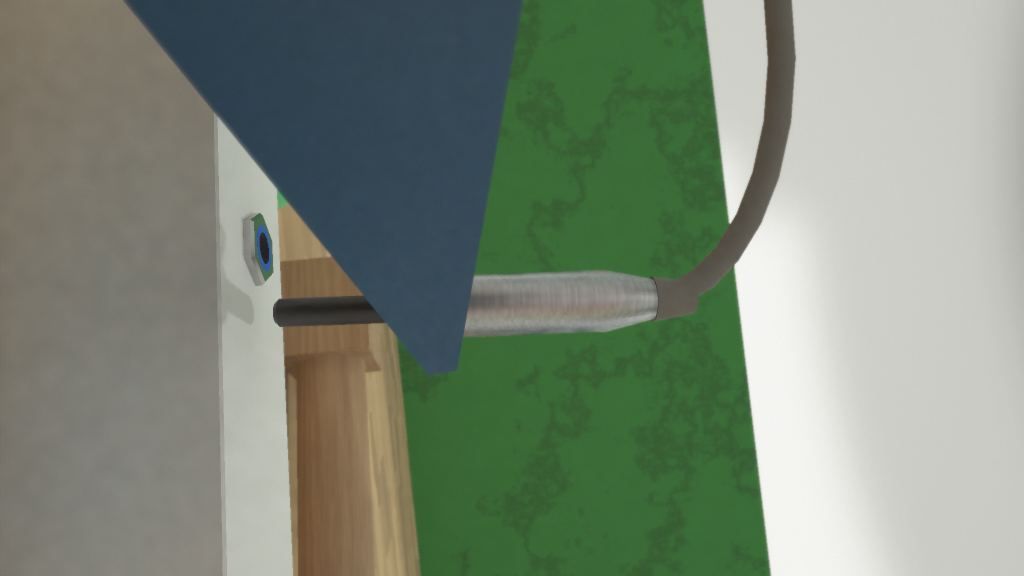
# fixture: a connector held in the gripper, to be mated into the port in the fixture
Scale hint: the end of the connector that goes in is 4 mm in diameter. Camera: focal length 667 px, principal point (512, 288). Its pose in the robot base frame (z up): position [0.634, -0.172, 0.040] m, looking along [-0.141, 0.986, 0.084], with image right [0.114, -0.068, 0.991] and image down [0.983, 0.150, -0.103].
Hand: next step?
Swing the connector's tail end 3.9° toward the top of the picture, pivoting on its tip. Move the connector 9.2 mm toward the top of the picture and 3.5 mm to the far side. Then push it straight in.
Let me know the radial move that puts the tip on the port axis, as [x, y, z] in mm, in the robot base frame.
[-9.7, 1.7, 0.0]
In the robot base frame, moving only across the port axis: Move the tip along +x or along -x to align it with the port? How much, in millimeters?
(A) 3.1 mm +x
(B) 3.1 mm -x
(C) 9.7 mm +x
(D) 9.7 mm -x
D
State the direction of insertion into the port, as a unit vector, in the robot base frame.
[0.00, 0.00, -1.00]
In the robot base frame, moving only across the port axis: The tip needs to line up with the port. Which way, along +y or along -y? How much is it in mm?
+y, 1.7 mm
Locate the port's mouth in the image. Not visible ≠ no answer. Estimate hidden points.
(264, 248)
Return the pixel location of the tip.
(275, 312)
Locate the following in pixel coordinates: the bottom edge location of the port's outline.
(265, 264)
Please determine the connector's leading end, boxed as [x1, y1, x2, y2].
[272, 302, 278, 323]
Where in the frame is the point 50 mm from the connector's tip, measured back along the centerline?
(630, 299)
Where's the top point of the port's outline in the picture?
(262, 232)
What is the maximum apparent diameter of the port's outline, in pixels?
32 px
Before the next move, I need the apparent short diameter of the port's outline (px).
9 px
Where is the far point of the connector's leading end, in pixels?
(278, 312)
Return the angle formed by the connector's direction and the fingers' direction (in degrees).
92.4°
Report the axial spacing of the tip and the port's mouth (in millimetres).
1.5 mm
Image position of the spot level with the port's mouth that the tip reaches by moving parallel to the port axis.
(264, 314)
